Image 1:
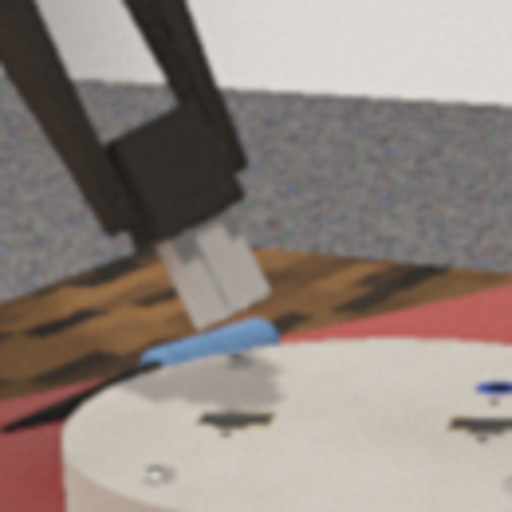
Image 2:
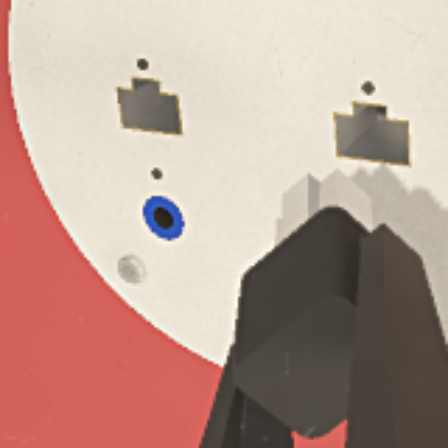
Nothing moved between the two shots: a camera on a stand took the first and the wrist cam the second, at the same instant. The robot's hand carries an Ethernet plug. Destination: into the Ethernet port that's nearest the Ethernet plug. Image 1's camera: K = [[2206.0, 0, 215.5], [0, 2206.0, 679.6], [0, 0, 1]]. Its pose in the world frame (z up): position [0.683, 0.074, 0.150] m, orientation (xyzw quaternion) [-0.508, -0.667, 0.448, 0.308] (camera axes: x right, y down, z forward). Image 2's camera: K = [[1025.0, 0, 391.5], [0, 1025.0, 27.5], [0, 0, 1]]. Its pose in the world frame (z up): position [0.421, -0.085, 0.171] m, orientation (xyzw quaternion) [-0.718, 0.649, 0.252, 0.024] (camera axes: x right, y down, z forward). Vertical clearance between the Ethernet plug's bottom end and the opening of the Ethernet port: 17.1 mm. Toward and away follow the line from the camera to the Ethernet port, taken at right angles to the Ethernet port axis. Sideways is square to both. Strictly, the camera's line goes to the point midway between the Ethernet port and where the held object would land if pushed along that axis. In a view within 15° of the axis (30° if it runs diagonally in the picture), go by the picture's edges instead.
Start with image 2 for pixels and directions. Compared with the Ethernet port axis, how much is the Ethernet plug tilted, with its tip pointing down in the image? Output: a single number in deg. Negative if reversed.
-22
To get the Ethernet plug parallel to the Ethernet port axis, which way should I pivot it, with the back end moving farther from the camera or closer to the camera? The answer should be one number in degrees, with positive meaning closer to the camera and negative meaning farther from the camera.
-15
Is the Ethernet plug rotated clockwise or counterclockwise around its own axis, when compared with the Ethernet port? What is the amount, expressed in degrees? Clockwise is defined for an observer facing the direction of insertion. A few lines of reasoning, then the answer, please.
Across its tip, its midline runs from [293, 232] to [354, 181]
Matched to the Ethernet port, that would run from [281, 210] to [365, 203]
So it's rolled about 38° counterclockwise
Answer: 38 deg counterclockwise
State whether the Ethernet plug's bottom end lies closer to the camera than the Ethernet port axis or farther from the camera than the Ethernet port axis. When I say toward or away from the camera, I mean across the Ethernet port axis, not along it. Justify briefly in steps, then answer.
Image 2: tip at [323, 207], Ethernet port at [371, 139]
Image 1: tip at [234, 311], Ethernet port at [236, 418]
Let g be the gap along the axis, d the offset away from image 2's camera, and s the offset downward in image 2
s ≈ 2.2 mm
In image 2 it looks 11.2 mm out along the axis: 0.56 g + 0.83 d - 0.01 s = 11.2
In image 1 it looks 17.2 mm out along the axis: 0.95 g + 0.16 d + 0.25 s = 17.2
Solving: g = 17.2 mm, d = 1.9 mm
Answer: Farther
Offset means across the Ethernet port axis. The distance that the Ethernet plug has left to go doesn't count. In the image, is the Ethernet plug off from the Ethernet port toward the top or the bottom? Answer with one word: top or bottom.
bottom
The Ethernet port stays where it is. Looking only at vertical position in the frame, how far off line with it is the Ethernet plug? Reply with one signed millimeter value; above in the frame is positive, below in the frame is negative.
-2.2 mm
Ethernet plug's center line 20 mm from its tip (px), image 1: [178, 198]
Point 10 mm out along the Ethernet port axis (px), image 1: [233, 359]
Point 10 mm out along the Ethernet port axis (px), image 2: [343, 166]
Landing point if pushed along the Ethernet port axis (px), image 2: [374, 157]
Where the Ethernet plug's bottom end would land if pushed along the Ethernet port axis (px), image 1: [238, 413]
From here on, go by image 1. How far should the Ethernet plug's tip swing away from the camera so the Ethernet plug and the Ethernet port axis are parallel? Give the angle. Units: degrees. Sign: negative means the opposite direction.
12
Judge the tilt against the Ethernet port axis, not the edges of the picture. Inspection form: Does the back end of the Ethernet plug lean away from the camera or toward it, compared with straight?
The back end leans 12° away from the camera.
